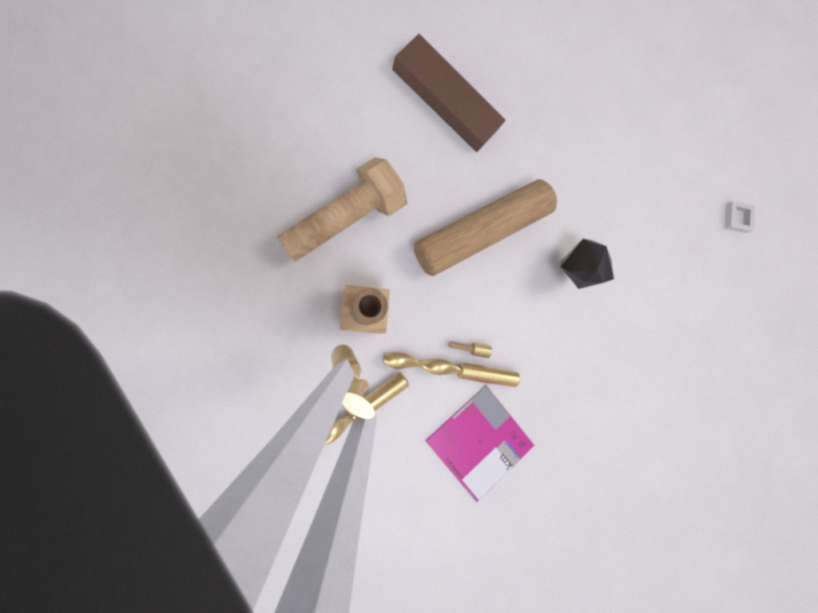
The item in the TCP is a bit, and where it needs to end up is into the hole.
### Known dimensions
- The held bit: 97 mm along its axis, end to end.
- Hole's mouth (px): [370, 306]
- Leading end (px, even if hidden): [342, 355]
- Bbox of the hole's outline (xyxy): [358, 294, 381, 317]
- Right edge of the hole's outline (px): [381, 306]
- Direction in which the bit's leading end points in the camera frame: [-0.20, -0.04, 0.98]
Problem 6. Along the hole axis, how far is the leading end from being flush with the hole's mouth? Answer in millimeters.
Hard to tell from nearly end-on: about 2 to 26 mm. A side view would help.
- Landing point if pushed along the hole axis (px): [341, 354]
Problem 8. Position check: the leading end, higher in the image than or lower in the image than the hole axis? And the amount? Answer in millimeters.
26.3 mm lower
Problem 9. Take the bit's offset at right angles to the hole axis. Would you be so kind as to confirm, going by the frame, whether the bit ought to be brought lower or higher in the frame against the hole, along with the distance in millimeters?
Higher, 26.3 mm
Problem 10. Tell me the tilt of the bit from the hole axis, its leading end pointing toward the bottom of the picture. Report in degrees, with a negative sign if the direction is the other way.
-6
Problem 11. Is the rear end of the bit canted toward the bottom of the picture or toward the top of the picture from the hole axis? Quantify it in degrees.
6 degrees down
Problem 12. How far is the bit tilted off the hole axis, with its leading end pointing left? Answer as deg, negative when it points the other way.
1
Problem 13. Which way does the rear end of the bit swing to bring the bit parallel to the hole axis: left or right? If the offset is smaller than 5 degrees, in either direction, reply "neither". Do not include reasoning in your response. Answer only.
neither
